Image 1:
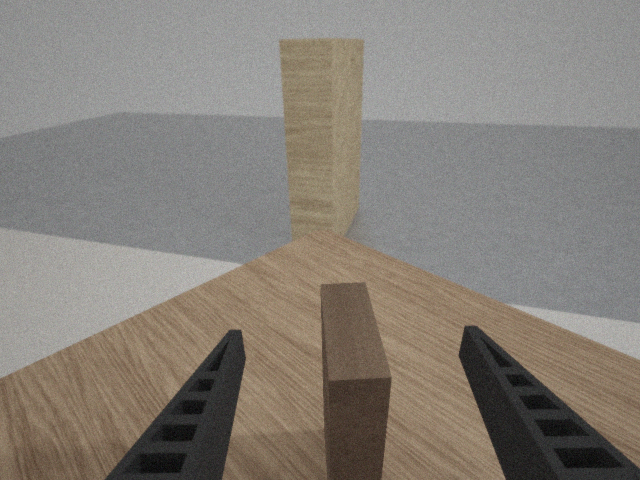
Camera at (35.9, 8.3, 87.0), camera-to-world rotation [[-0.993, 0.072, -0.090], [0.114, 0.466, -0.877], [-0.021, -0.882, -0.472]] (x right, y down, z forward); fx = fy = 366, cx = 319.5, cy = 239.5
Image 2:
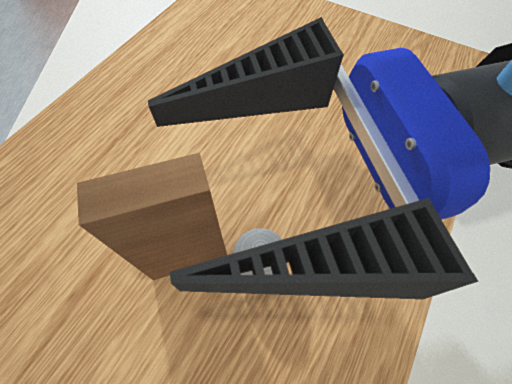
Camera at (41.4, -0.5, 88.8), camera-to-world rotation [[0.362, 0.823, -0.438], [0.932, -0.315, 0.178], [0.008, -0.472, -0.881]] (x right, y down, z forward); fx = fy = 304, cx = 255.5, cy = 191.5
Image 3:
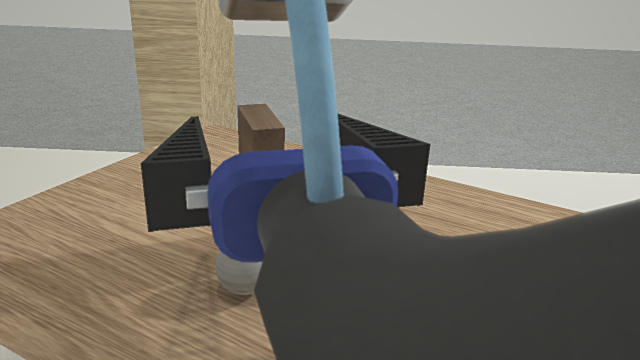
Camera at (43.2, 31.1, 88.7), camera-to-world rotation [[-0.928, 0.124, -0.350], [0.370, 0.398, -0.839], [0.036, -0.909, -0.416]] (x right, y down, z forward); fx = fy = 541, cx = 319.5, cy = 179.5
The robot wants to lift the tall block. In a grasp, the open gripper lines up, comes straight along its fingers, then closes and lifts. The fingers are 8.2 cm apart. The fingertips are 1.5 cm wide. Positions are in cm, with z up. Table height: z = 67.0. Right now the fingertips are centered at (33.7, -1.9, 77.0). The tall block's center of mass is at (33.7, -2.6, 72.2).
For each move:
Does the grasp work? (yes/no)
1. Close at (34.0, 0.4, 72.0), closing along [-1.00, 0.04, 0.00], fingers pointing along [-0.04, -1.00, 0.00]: no
